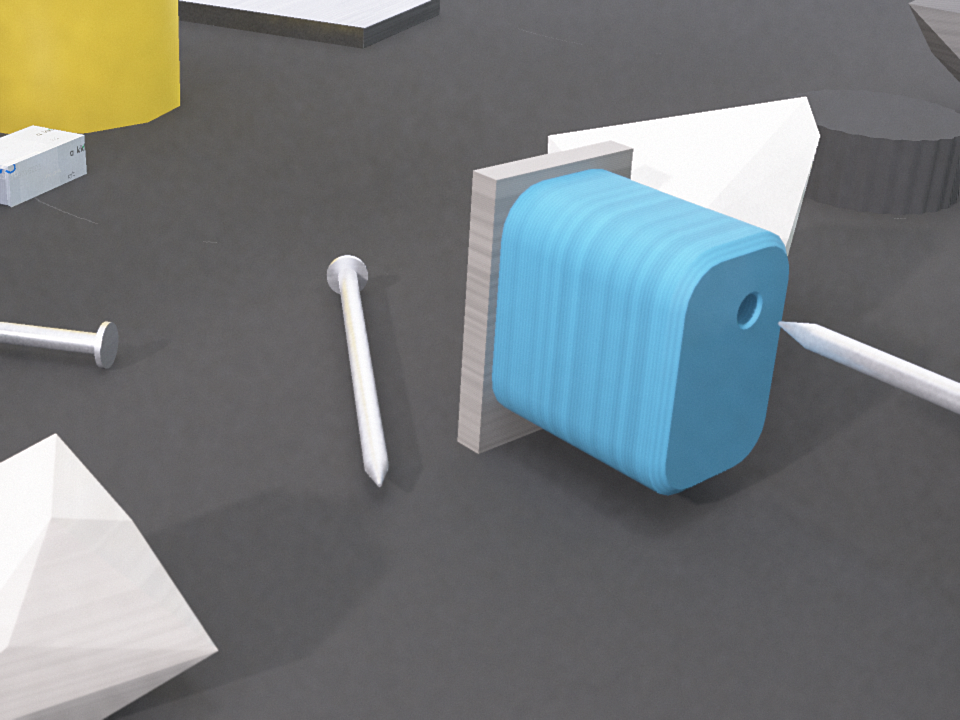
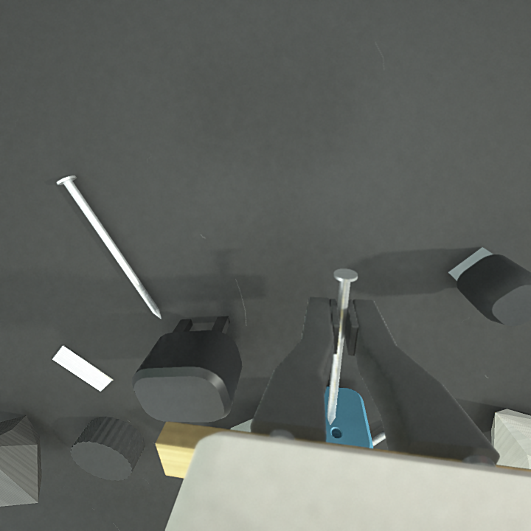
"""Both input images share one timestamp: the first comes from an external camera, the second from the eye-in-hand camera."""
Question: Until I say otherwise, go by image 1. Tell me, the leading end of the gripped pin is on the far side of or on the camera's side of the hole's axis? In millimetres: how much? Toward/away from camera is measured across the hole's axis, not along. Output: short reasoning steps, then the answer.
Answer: Image 1: tip at x=779, y=323, hole at x=749, y=310
Image 2: tip at x=330, y=424, hole at x=336, y=432
Let g be the gap along the axis, d the offset away from image 1's camera, and s the offset downward in image 1
s ≈ 0.0 mm
In image 1 it looks 4.5 mm out along the axis: 0.85 g + 0.53 d = 4.5
In image 2 it looks -3.3 mm across the axis (right is positive): -0.97 d + 0.25 s = -3.3
Solving: g = 3.2 mm, d = 3.4 mm
Final answer: 3.4 mm to the far side
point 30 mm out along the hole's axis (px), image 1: x=937, y=389
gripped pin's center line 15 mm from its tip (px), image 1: x=869, y=361
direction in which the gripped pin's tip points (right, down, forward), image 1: [-0.67, -0.36, 0.65]
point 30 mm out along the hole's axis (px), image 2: x=341, y=387
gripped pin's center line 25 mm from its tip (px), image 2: x=334, y=386
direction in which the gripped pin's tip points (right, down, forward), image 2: [0.04, 0.90, 0.43]
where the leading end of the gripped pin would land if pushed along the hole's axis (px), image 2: x=329, y=428
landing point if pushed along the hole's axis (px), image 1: x=761, y=315
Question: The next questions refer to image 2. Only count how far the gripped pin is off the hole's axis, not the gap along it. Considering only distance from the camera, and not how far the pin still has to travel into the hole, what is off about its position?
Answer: It is too far from the camera
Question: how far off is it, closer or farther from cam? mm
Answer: farther, 1.0 mm
